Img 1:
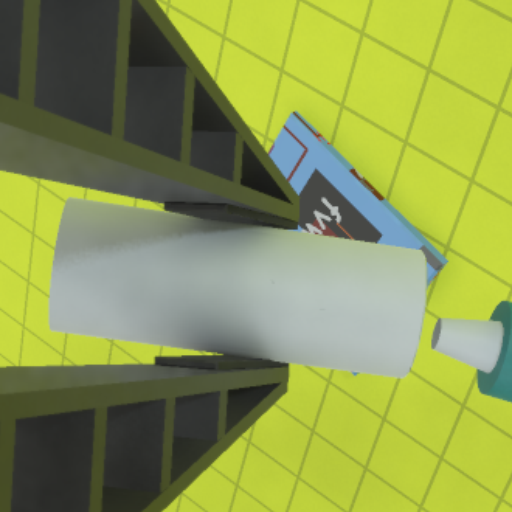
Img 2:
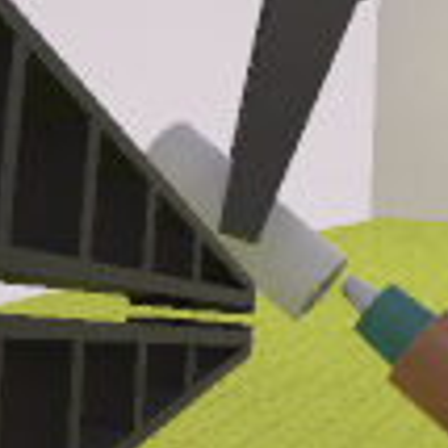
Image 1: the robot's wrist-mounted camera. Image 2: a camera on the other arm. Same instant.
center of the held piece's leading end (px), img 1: [412, 314]
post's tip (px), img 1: [436, 333]
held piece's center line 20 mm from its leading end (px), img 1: [275, 294]
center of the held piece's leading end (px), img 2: [321, 291]
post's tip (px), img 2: [345, 282]
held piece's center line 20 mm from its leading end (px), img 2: [255, 234]
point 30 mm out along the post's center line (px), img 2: [248, 199]
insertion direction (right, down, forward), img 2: [0.74, 0.65, -0.17]
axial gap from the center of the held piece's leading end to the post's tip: 3.0 mm
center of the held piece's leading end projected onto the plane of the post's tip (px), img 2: [331, 299]
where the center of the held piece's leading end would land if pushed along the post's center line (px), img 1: [432, 319]

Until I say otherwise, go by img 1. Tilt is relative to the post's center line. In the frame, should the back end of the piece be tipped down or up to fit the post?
up

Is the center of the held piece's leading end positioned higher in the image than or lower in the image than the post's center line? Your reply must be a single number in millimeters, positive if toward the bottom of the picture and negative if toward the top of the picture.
-1.9

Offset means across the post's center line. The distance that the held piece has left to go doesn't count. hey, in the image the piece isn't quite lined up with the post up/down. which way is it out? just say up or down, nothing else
up

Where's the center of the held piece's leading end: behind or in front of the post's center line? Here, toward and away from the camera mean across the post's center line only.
behind

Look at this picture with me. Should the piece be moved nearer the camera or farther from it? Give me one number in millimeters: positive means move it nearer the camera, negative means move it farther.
+4.8 mm

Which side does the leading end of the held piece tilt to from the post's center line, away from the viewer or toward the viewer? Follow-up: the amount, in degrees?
1° toward
